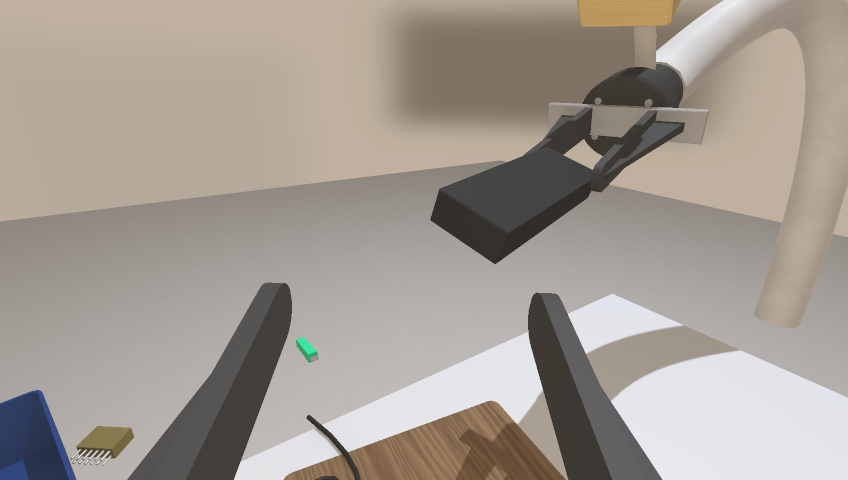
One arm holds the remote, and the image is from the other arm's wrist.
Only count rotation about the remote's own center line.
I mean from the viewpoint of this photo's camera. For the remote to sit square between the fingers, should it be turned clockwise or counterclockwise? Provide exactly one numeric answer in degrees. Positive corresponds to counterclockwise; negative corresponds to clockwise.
19
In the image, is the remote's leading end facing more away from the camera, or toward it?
Toward
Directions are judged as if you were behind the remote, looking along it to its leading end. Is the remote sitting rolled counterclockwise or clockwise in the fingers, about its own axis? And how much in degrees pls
Counterclockwise, 19°
